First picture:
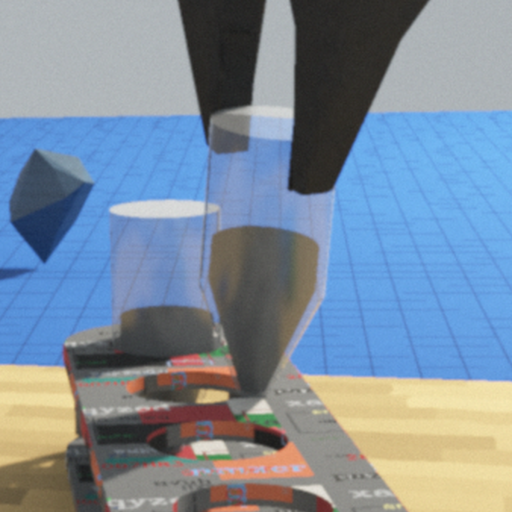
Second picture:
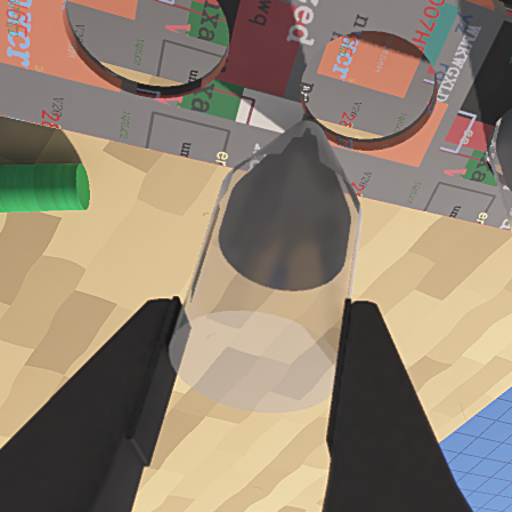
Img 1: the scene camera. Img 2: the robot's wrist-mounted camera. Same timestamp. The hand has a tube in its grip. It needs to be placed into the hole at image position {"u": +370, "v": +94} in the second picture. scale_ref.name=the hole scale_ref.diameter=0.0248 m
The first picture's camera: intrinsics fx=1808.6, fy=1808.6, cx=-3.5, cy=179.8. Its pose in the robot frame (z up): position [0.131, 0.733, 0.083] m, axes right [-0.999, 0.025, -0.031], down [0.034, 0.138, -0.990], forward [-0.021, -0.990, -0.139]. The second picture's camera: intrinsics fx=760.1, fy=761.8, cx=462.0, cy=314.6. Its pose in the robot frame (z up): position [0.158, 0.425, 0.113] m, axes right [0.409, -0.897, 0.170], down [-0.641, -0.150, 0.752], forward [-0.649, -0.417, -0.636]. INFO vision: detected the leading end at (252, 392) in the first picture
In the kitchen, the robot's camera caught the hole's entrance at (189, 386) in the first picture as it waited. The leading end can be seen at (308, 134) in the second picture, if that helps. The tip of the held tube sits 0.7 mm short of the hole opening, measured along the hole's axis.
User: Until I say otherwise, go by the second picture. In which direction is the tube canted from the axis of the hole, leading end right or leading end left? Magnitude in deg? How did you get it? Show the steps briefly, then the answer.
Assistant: Leading end at (308, 134)
50 mm back along its center line: (261, 346)
If it were straight, that would be at (322, 344)
The difference has a component of 61.0 px left
At about 7.15 px/mm, that's 61.0 / 7.15 = 8.5 mm
Its tail end leans asin(8.5 / 50) = 10° that way, so its leading end points right
=> Right, 10°
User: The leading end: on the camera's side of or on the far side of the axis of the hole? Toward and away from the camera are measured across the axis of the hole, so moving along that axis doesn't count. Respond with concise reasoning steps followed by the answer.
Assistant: The second picture: leading end at (308, 134), hole at (370, 94)
The first picture: leading end at (252, 392), hole at (189, 386)
Let g be the gap along the axis, d the offset away from the second picture's camera, and s the offset to the right in the second picture
s ≈ -12.0 mm
In the second picture it looks 5.4 mm out along the axis: 0.55 g + 0.83 d + 0.06 s = 5.4
In the first picture it looks -1.1 mm out along the axis: 0.97 g + 0.13 d + 0.22 s = -1.1
Solving: g = 0.7 mm, d = 6.9 mm
=> Far side
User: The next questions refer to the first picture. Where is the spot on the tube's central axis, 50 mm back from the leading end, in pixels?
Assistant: (274, 140)
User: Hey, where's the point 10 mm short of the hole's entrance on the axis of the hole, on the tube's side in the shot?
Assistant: (188, 336)
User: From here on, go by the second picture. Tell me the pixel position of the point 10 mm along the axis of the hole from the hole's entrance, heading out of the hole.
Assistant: (375, 127)
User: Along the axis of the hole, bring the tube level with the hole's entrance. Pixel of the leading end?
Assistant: (308, 131)
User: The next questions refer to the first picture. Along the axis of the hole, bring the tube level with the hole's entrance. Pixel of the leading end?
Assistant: (252, 395)
